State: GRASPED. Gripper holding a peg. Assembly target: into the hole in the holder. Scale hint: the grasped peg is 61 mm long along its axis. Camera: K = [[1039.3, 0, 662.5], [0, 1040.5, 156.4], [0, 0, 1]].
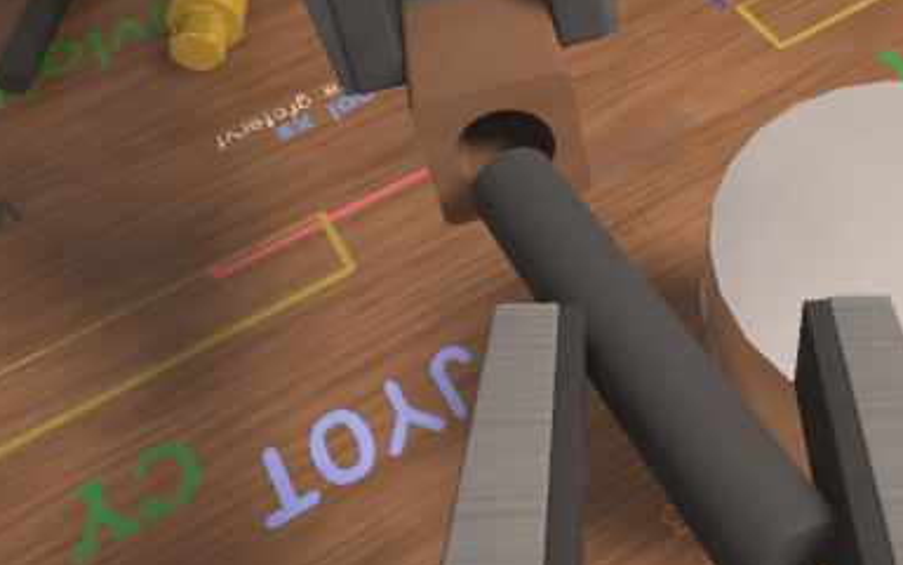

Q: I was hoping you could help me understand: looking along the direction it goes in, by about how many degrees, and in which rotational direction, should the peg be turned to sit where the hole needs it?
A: 8.0° counterclockwise

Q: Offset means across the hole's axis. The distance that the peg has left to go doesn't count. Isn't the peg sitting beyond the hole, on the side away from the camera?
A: Yes

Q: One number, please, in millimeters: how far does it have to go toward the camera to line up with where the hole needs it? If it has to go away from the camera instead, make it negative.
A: +3.1 mm

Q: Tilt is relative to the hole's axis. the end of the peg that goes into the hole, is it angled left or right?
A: left

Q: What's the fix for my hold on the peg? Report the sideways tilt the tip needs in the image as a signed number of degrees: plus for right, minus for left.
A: 15.9°
